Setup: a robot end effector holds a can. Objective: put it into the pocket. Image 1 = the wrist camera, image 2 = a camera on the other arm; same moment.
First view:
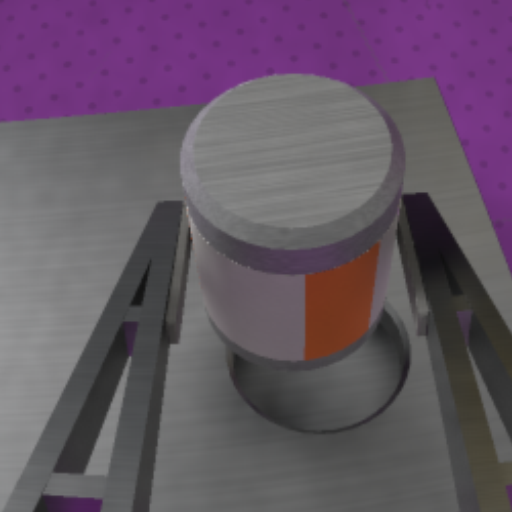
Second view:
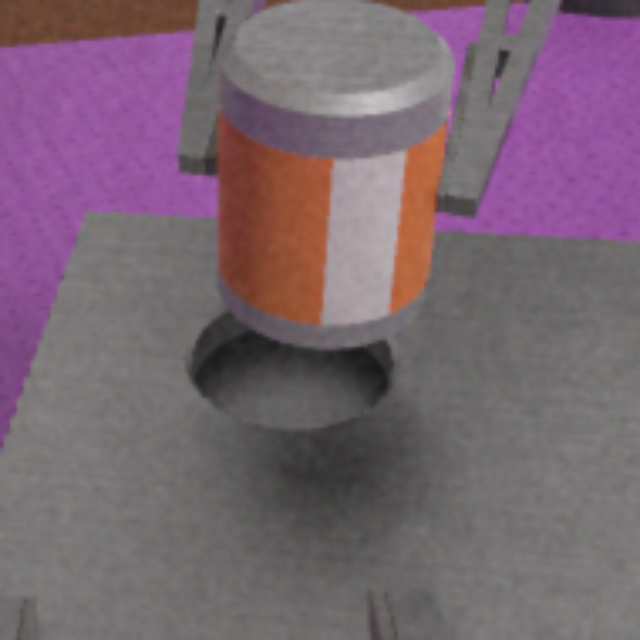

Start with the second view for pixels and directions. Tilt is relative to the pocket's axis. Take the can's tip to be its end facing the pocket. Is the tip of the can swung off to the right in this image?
No.

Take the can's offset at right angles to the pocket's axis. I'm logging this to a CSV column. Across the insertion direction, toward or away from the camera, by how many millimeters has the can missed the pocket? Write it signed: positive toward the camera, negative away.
3.7

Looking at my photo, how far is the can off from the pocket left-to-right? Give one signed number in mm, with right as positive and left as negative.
+4.1 mm
